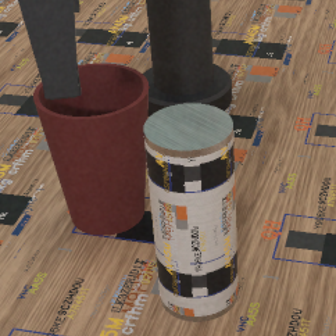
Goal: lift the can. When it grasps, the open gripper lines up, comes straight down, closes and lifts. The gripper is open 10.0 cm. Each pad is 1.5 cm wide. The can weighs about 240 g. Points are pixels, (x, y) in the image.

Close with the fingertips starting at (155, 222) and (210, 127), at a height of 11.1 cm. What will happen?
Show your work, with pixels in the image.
Way in: clear.
The fingers overlap it by 2.3 cm from their tips.
Width at the pads: 5.5 cm
Once gripped, the pads press on it about 5° from head-on.
Weight: about 240 g
Center of mass: (194, 215), 0.2 cm horizontally from the middle of where it's gripped
The pads can hold that.
Answer: It's held firmly, and lifts cleanly.
